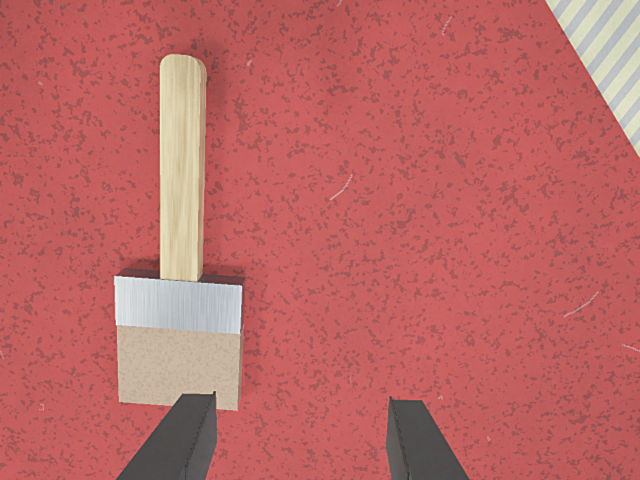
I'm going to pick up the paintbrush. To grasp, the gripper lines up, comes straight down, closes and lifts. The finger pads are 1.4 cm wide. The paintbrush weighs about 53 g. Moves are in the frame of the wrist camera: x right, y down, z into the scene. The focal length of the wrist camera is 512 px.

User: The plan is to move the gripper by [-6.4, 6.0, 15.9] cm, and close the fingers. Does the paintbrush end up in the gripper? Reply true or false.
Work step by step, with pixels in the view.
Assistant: Open fingertips: [158, 425] and [232, 427]
Their height above the table: 0.6 cm
Way in: clear.
Between the pads: nothing. They close 0.8 cm to the side of it.
Answer: false
